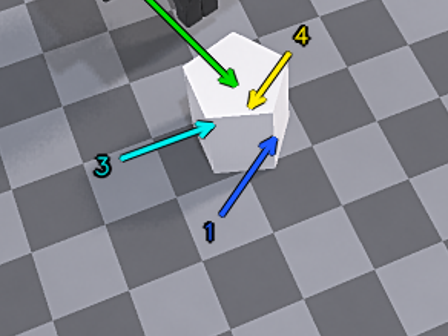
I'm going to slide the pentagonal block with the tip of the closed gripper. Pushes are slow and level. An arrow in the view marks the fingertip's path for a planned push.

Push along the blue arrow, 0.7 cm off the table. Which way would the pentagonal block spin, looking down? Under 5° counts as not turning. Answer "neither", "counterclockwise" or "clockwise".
counterclockwise
